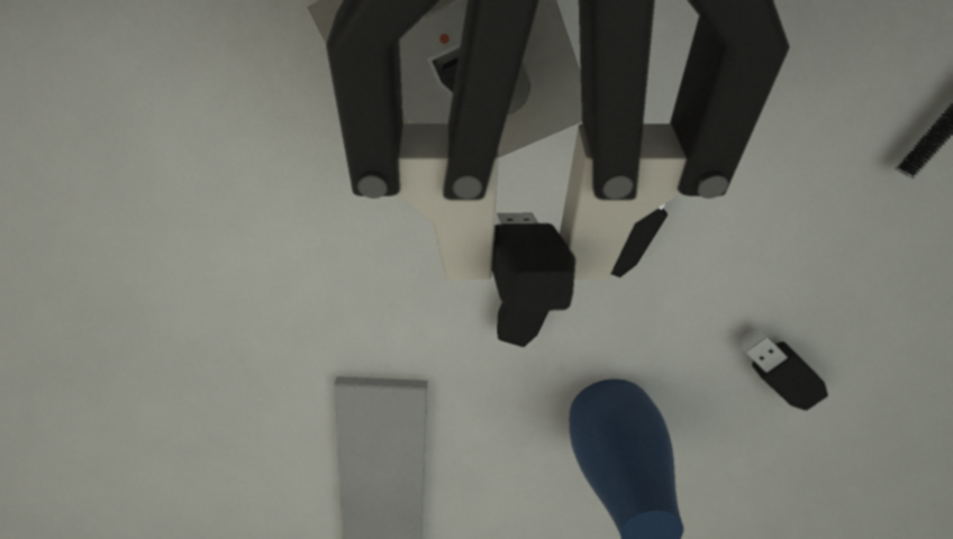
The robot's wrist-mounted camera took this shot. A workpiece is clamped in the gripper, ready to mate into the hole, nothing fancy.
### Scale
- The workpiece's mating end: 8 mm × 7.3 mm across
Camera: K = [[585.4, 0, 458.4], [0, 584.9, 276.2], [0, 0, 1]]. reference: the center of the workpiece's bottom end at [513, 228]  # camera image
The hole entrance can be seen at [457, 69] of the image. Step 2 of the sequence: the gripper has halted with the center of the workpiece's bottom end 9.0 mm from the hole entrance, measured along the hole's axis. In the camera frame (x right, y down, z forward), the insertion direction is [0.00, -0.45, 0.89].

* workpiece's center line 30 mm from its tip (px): [537, 278]
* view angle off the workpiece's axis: 19°
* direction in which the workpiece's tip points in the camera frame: [-0.05, -0.38, 0.93]
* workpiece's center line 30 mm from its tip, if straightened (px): [527, 291]
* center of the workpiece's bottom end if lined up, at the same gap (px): [457, 75]
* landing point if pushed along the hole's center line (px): [510, 213]

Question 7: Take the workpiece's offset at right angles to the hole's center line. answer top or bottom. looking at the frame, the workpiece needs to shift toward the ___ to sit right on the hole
top

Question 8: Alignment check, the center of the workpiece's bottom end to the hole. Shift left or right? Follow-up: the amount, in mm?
left, 12.5 mm

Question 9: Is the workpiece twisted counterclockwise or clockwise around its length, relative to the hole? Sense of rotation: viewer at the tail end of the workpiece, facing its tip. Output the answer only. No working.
clockwise

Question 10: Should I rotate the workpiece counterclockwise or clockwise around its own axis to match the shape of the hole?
counterclockwise

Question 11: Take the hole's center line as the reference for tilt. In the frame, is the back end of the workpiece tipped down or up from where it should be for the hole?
up

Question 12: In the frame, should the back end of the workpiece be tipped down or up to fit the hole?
down

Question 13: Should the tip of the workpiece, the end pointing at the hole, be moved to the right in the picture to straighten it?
Yes

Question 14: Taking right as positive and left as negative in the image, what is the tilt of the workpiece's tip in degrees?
-3°

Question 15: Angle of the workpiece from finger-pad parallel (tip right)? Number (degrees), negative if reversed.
-3
